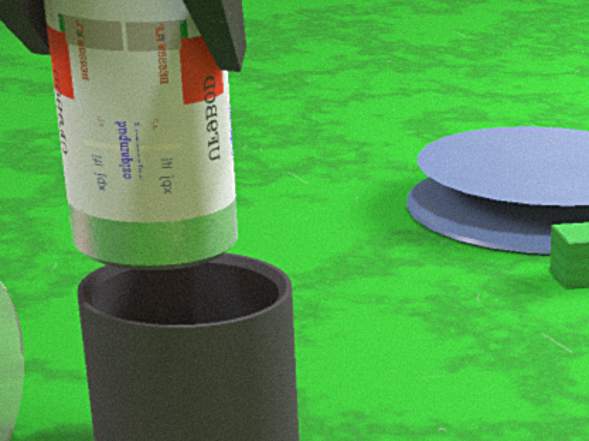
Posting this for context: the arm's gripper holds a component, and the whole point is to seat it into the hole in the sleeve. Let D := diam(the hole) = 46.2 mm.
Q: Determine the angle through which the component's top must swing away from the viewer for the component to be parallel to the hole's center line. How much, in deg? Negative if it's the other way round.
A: 0
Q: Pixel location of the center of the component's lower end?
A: (156, 244)
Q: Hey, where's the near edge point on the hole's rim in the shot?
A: (189, 321)
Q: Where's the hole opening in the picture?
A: (186, 286)
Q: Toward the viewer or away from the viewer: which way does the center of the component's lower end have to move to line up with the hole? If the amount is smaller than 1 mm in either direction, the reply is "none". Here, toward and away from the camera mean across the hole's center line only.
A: toward
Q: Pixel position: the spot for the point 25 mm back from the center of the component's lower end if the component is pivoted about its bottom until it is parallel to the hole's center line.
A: (148, 146)
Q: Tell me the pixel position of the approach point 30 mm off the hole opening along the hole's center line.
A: (176, 171)
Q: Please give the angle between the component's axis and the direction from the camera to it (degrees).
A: 70°
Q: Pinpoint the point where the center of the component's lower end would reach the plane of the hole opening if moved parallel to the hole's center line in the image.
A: (160, 283)
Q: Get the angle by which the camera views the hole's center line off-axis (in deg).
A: 69°
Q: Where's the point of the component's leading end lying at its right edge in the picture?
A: (230, 242)
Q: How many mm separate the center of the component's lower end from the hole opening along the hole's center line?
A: 10.4 mm
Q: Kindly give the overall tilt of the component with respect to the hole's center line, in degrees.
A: 0°
